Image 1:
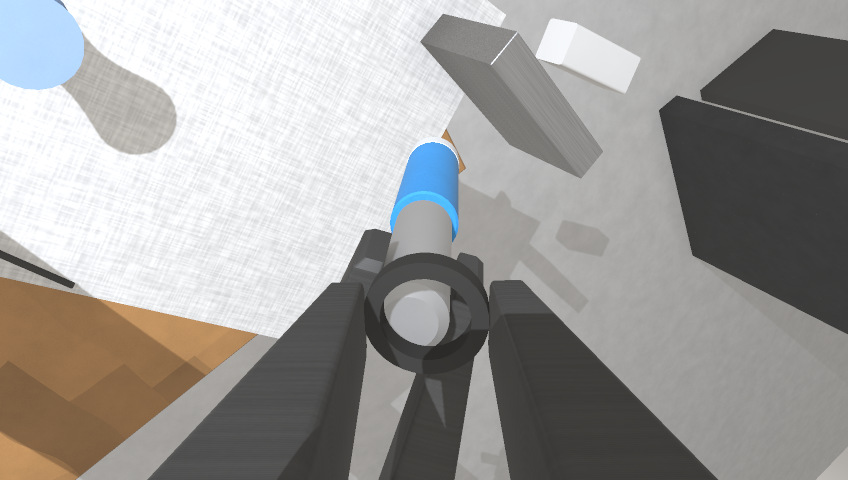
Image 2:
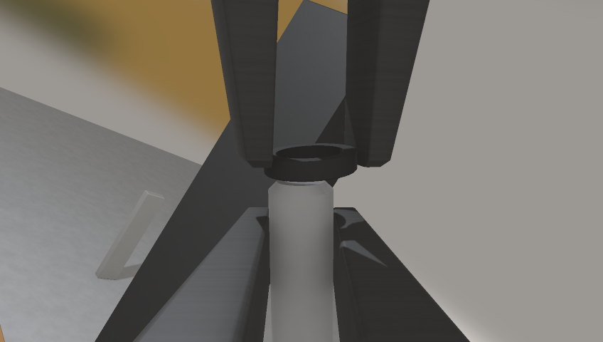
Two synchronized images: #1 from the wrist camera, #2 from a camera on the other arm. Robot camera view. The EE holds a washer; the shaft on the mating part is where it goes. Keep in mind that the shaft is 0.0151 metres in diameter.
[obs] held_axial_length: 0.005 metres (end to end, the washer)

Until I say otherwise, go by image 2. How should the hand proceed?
Tilt the washer's back end 2 deg right and 3 deg to the far side, pivoting on its leading end. Move the washer 2.3 mm left and 5.0 mm to the near side. Then guide it straight on.
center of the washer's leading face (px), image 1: [427, 307]
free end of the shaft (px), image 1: [408, 323]
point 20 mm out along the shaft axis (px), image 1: [399, 385]
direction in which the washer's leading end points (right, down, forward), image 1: [0.10, -0.39, 0.92]
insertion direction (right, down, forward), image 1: [0.05, -0.36, 0.93]
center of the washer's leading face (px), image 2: [310, 170]
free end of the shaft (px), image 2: [300, 180]
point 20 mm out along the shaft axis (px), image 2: [299, 92]
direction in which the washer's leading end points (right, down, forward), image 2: [0.05, 0.97, 0.23]
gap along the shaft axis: 1.5 mm
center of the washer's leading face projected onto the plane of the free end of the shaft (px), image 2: [310, 176]
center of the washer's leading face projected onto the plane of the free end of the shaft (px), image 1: [428, 304]

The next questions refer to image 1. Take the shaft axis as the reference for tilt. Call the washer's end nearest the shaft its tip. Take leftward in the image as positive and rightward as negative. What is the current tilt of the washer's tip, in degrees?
-3°

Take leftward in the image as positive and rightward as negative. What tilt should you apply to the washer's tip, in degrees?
3°
